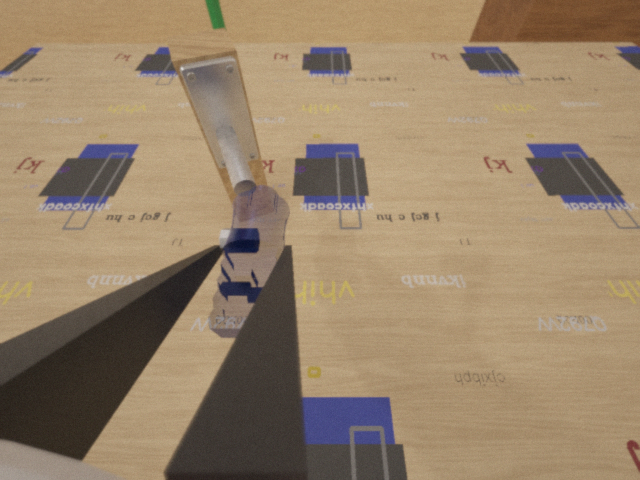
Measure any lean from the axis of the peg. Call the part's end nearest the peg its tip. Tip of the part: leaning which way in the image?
Right
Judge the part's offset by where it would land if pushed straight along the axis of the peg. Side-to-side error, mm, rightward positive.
10 mm
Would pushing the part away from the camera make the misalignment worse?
Yes
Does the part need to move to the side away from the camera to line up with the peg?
No
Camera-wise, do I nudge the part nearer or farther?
nearer
